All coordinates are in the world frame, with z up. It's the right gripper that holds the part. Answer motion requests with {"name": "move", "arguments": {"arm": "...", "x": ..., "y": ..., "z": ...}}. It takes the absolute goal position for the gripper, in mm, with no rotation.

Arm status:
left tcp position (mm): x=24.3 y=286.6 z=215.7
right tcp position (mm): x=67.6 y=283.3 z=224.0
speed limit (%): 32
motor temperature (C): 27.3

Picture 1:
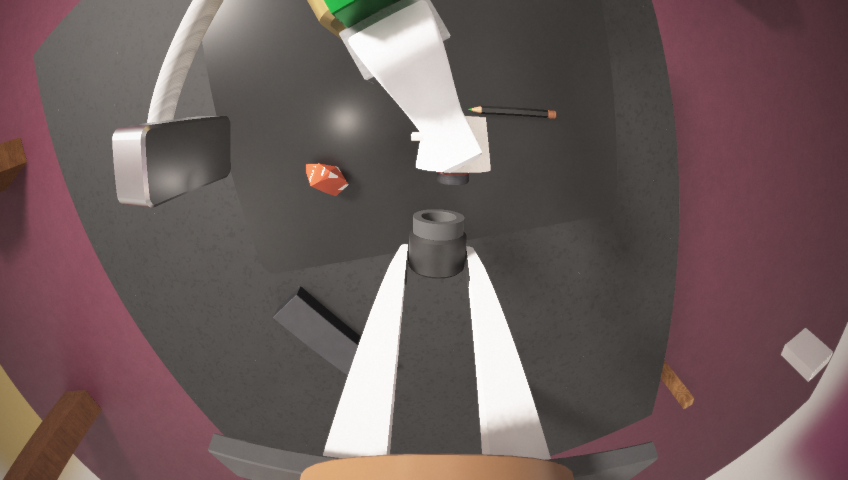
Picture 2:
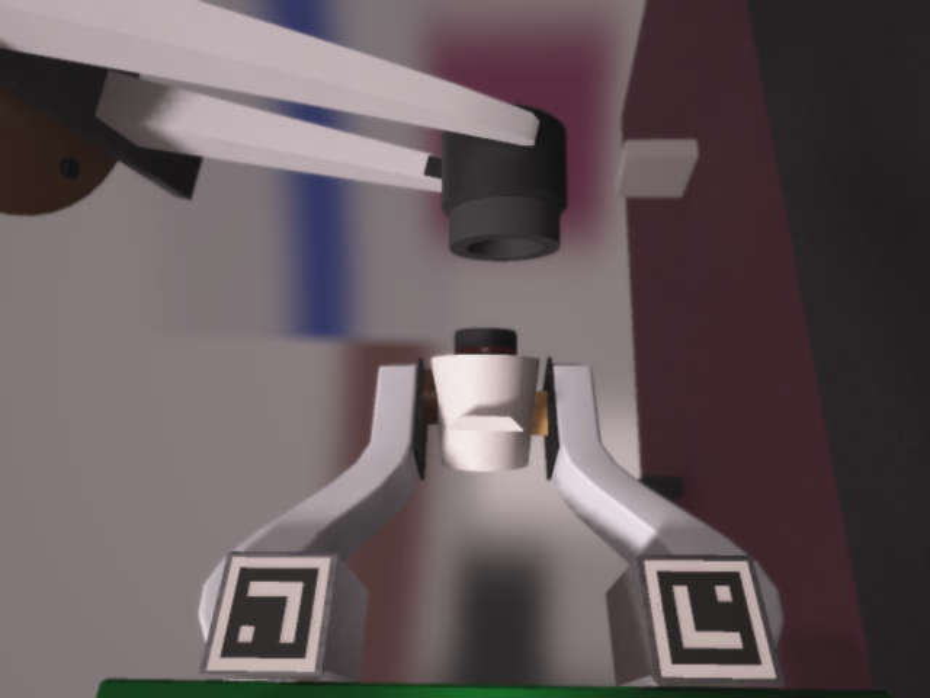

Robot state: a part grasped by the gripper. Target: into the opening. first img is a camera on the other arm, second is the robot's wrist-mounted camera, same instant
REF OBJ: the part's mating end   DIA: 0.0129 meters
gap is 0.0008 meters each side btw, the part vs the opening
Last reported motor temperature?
27.3 C
